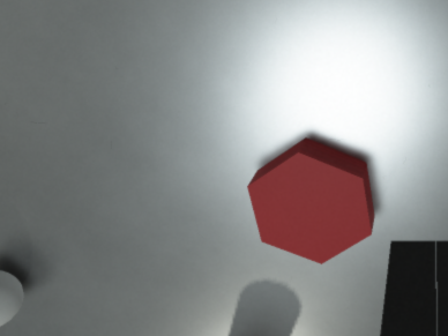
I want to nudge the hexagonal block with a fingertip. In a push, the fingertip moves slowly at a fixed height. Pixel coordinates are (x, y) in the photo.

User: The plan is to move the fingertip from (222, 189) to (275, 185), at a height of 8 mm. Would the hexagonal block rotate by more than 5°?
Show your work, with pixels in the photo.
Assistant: In the photo, it goes mostly right.
The center of mass is at (313, 202).
The push's line passes above the center of mass.
Pushing right, above the center of mass, turns it clockwise.
Answer: Yes.
